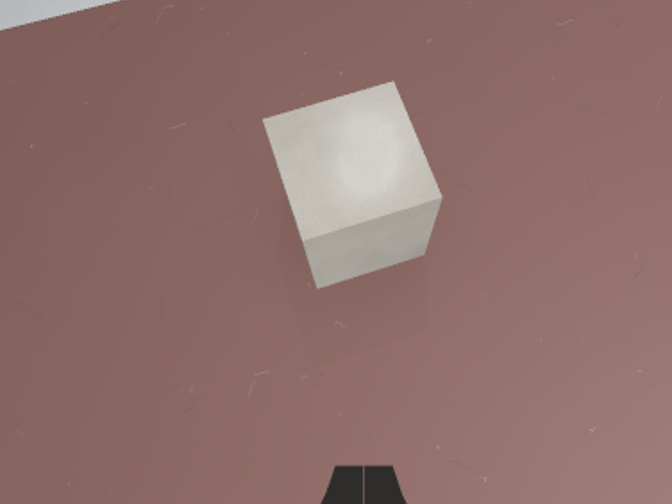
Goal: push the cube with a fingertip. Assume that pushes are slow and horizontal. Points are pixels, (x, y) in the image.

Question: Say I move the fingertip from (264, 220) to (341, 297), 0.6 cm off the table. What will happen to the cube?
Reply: It slides, and turns counterclockwise by about 20° (seen from above).
